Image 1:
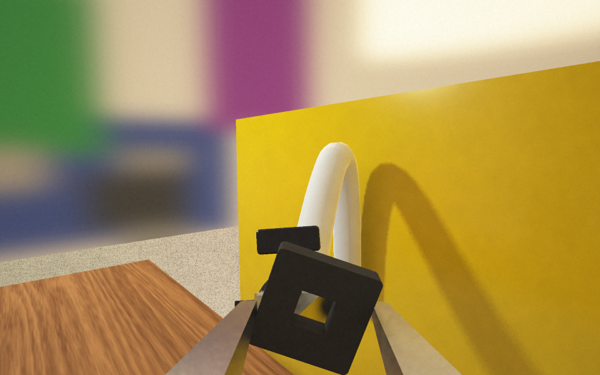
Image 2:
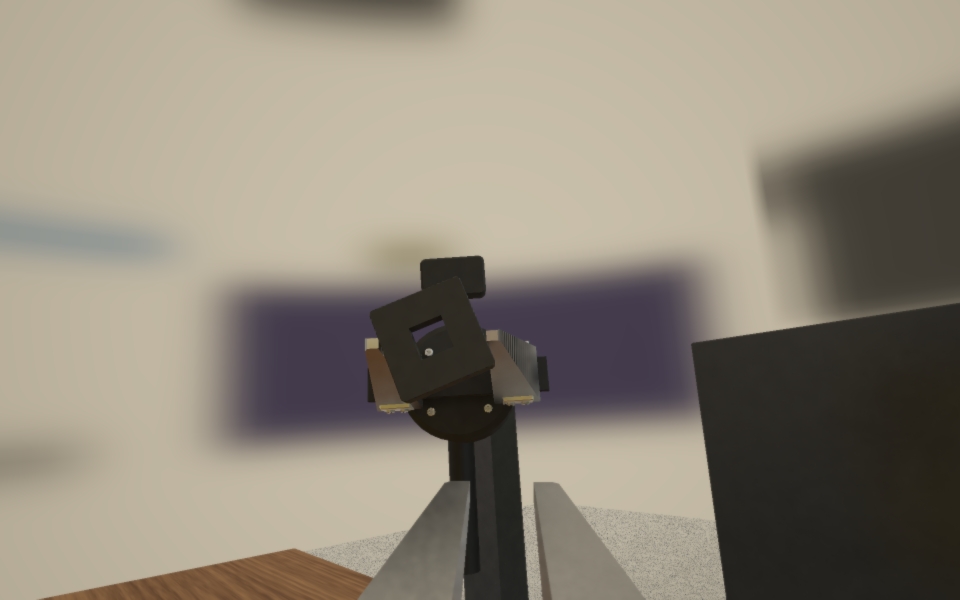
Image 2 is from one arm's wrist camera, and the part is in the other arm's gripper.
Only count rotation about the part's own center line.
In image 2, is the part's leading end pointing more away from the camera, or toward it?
Toward
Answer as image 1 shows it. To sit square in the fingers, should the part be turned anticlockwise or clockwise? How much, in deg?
19° anticlockwise
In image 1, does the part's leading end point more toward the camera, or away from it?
Away
